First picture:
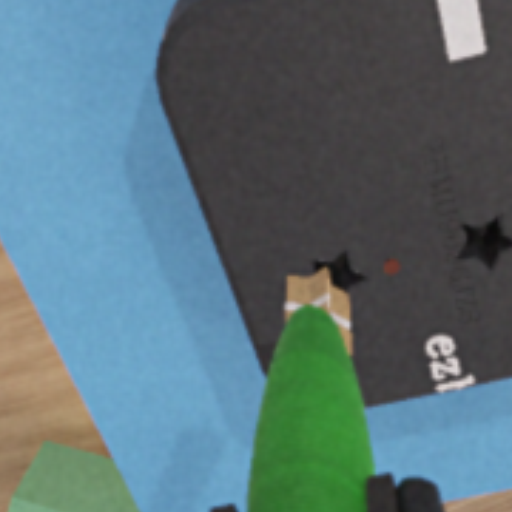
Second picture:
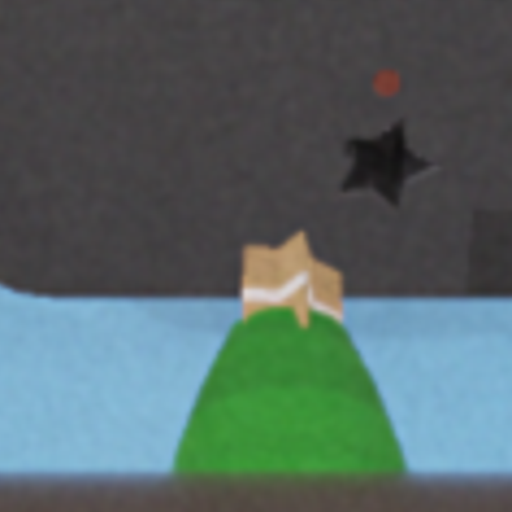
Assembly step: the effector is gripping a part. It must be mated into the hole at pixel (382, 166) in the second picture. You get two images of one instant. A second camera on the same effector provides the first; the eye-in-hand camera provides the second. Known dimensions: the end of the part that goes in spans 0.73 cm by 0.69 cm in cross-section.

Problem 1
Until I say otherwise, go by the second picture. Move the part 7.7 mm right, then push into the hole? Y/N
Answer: Yes. It's already straight, so go ahead.
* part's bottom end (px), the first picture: (314, 292)
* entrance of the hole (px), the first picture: (334, 278)
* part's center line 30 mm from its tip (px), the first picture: (315, 475)
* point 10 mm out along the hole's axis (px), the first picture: (335, 324)
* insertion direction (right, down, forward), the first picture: [0.00, -0.62, 0.78]
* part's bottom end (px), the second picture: (287, 271)
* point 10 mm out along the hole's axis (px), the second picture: (389, 233)
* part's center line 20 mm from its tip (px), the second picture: (289, 444)
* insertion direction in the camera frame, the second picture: [0.00, -0.62, 0.78]
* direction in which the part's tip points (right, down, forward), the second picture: [0.00, -0.62, 0.78]
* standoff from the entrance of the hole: 14.3 mm
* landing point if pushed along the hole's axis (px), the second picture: (286, 173)
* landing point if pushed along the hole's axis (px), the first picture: (314, 228)
